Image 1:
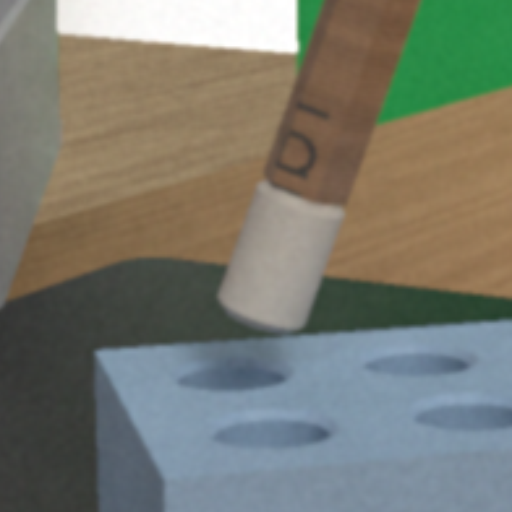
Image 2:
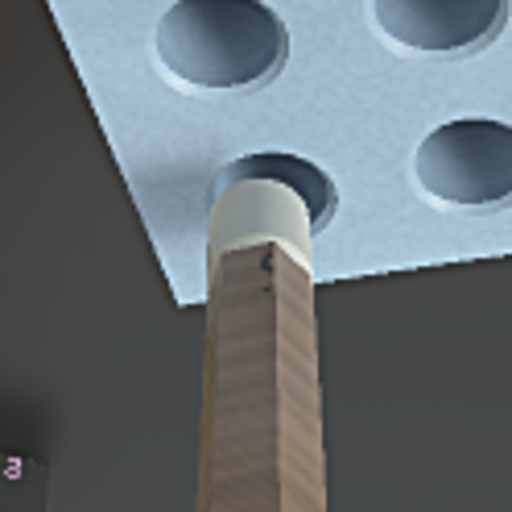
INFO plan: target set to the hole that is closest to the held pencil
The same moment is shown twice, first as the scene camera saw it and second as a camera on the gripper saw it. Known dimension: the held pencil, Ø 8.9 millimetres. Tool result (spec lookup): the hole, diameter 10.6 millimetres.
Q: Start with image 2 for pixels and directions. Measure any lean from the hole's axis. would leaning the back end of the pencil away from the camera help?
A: yes

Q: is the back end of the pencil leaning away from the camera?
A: no

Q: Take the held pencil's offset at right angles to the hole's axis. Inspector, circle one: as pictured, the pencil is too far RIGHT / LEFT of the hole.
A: Left

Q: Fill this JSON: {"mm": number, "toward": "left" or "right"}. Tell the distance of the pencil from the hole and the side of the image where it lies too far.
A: {"mm": 1.1, "toward": "left"}

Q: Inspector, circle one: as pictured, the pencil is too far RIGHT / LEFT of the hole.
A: Left

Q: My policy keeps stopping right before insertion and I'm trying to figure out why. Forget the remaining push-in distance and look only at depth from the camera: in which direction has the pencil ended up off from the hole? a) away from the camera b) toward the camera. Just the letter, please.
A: b

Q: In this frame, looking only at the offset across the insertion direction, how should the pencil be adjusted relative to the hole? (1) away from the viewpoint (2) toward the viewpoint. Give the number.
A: 1

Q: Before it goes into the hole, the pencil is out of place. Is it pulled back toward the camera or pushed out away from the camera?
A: Pulled back
